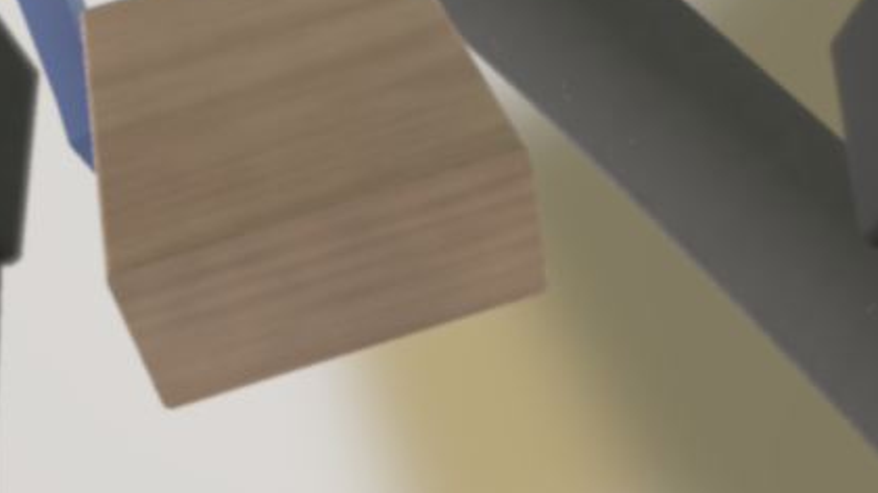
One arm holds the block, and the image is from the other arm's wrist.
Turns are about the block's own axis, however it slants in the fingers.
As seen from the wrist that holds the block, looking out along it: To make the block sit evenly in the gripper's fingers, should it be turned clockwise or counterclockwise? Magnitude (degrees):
Clockwise, 16°
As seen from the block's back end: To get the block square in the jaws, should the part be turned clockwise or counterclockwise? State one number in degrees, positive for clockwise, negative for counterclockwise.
16
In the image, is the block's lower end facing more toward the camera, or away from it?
Toward
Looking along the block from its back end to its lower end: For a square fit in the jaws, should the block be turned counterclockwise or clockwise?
Clockwise
